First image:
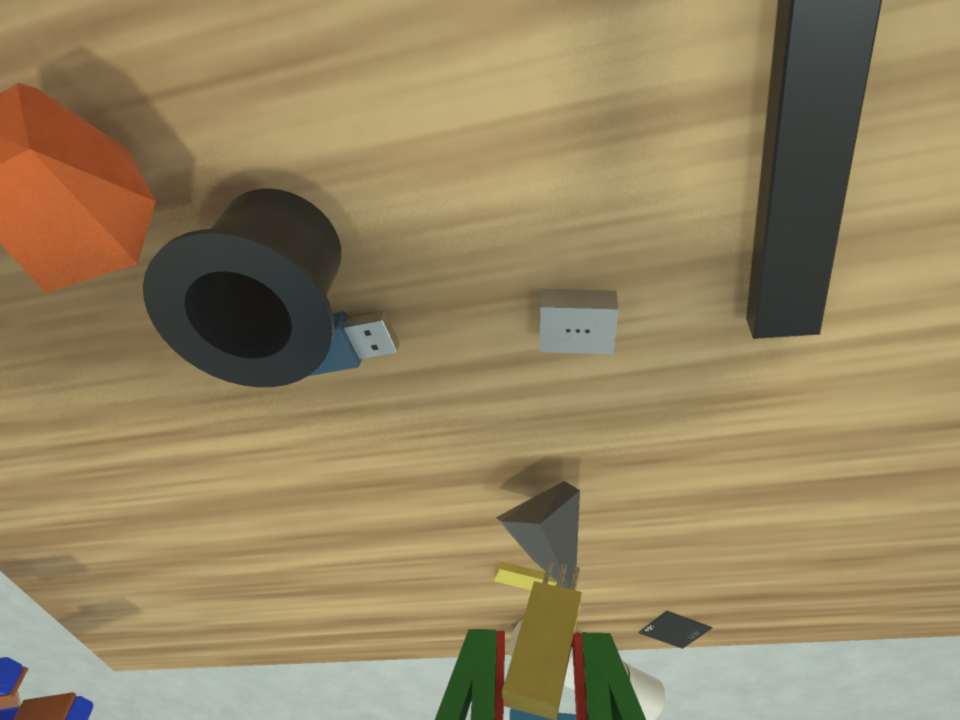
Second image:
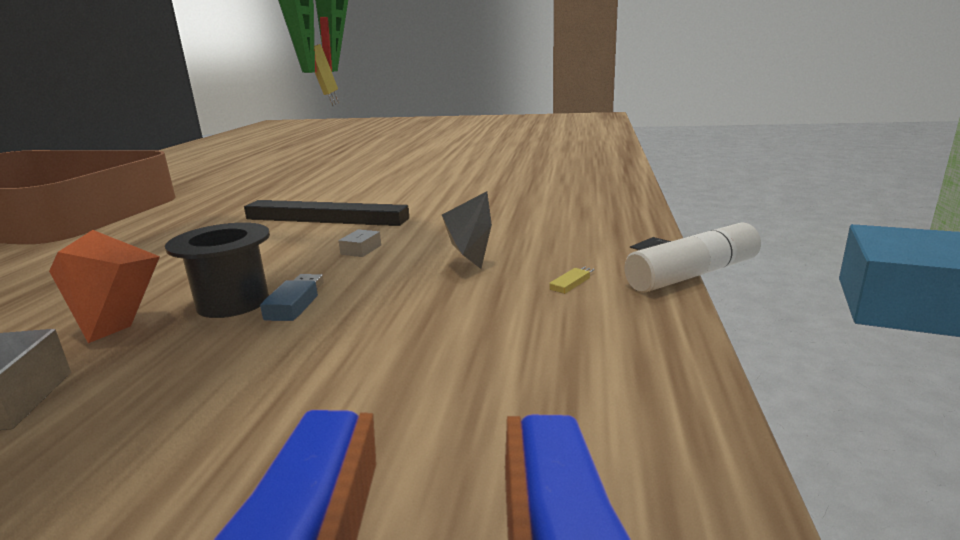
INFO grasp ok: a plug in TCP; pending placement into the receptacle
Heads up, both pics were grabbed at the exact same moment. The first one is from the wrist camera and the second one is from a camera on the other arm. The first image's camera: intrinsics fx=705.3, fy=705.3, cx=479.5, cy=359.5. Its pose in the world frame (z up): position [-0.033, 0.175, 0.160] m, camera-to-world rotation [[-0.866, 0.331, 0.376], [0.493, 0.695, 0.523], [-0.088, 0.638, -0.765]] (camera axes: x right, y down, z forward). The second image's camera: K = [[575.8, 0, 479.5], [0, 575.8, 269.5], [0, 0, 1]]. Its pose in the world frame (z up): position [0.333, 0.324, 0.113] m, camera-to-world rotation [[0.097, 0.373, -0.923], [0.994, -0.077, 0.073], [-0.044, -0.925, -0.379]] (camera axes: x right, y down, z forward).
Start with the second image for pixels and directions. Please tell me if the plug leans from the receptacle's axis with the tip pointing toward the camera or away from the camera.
away
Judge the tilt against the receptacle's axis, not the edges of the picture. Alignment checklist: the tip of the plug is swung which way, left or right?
right
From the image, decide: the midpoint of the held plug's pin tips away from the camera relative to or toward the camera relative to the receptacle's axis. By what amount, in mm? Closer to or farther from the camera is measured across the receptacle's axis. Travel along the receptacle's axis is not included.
toward, 2.5 mm
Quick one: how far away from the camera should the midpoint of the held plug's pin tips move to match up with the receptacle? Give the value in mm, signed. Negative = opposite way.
2.5
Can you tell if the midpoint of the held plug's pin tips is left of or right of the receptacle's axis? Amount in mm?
left, 3.1 mm
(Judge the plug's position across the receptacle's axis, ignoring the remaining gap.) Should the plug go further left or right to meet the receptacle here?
right
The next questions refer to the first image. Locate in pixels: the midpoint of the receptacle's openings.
(577, 331)
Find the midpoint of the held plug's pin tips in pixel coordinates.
(563, 565)
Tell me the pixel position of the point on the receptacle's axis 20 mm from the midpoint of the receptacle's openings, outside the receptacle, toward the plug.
(579, 380)
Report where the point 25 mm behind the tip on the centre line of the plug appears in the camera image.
(535, 680)
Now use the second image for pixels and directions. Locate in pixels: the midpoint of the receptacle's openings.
(359, 235)
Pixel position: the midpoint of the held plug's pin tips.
(336, 104)
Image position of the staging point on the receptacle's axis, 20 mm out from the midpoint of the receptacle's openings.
(355, 202)
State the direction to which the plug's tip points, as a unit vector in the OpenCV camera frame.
[0.28, 0.84, 0.46]
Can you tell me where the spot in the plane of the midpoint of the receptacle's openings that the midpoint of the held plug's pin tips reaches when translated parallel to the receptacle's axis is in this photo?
(354, 237)
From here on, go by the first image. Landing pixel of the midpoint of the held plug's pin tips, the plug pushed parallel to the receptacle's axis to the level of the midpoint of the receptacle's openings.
(563, 327)
